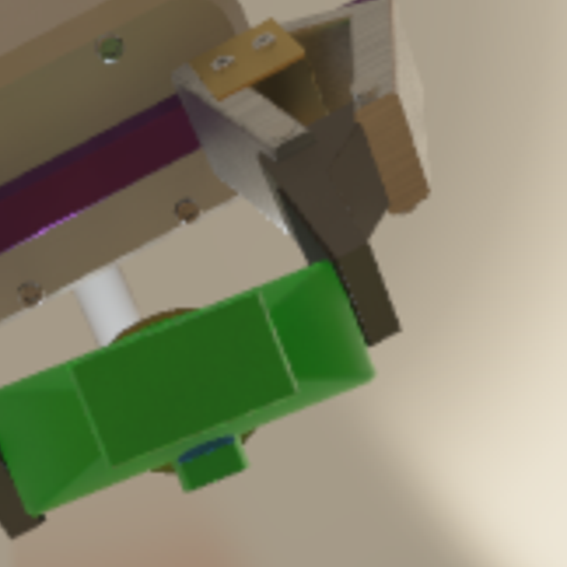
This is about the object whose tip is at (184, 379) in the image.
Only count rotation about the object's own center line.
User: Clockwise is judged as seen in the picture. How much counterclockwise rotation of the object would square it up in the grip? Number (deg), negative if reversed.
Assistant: 6.5

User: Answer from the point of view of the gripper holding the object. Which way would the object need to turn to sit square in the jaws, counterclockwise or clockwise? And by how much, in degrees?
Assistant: 6.5 degrees clockwise

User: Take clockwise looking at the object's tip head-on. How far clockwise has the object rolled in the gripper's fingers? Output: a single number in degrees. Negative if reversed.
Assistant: 6.5

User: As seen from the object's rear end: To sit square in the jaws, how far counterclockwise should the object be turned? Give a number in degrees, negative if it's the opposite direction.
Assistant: -6.5
